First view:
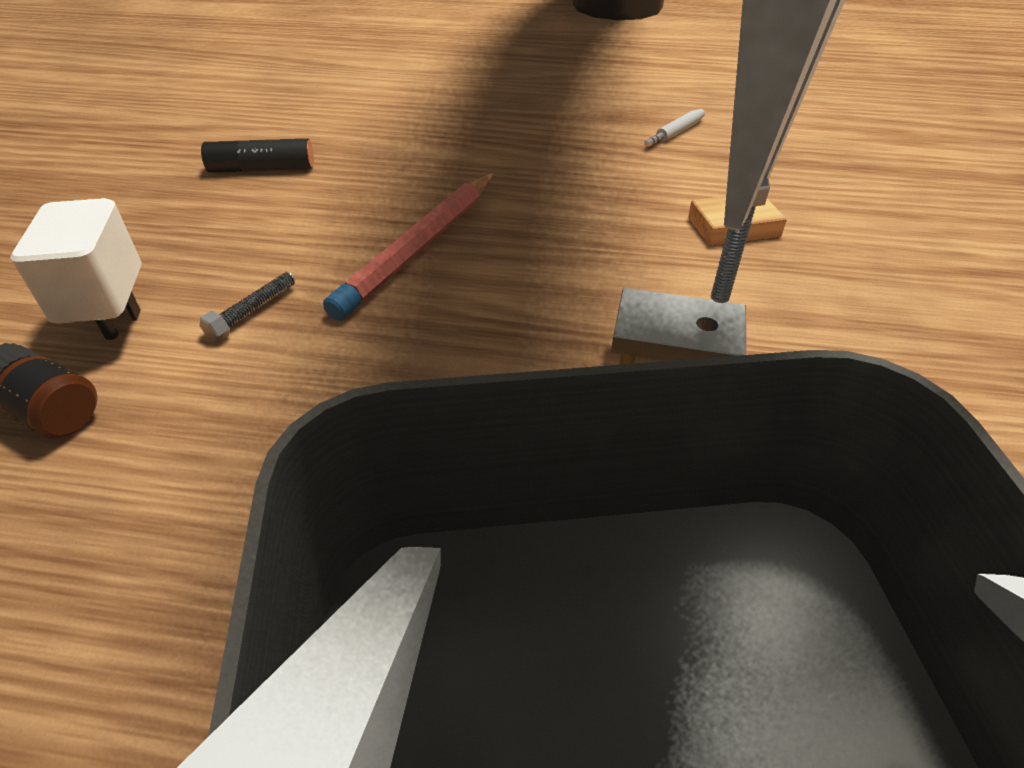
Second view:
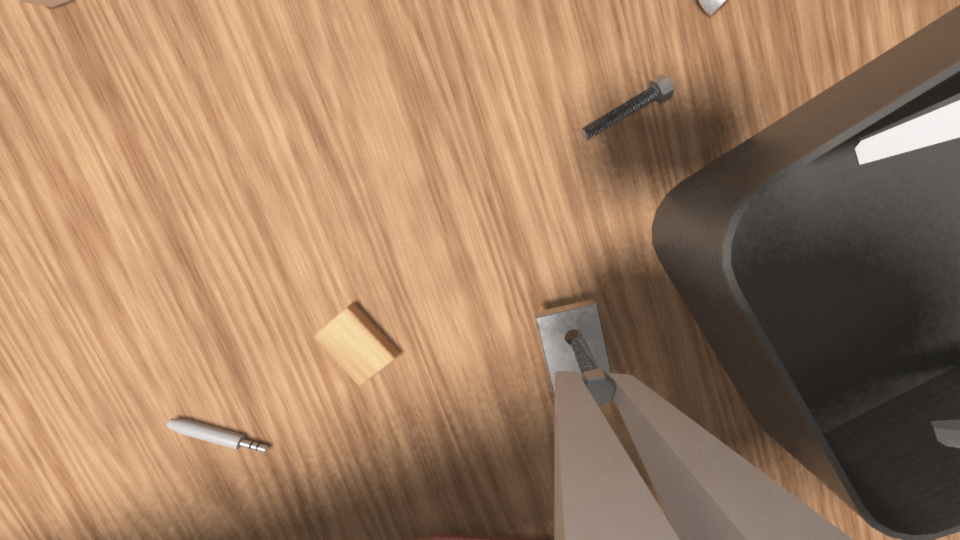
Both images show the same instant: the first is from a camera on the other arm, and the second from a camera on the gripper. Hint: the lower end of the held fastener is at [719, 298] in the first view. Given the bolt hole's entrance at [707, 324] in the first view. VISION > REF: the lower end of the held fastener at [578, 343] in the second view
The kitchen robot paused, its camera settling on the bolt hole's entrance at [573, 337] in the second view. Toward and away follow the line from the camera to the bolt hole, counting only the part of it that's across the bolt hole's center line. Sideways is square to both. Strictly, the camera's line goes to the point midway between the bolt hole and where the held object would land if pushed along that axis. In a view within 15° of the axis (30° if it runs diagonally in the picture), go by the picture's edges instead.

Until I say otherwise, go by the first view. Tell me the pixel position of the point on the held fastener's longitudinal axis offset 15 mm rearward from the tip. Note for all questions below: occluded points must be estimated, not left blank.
[731, 256]
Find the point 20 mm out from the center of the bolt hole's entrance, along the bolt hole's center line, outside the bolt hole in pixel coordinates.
[720, 272]
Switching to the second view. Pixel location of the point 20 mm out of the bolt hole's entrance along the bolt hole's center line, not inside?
[583, 356]
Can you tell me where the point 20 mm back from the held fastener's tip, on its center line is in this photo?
[587, 365]
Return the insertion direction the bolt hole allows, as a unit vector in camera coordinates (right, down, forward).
[0.04, -0.20, 0.98]
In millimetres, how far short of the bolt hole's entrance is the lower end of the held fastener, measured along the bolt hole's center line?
11.0 mm
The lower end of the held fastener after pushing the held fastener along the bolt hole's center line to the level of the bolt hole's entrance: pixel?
[573, 333]
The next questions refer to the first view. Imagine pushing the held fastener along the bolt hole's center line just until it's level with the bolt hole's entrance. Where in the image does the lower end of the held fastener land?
[712, 325]
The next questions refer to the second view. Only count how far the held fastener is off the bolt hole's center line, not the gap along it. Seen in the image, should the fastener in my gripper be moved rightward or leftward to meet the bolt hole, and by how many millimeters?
Leftward, 0.8 mm
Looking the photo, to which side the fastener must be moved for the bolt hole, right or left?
Left
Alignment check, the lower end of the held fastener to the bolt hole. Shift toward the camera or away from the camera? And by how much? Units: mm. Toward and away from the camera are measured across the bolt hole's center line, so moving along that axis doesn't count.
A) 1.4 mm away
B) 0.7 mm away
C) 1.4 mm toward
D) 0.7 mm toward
A
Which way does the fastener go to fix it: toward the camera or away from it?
Away from the camera, 1.4 mm.
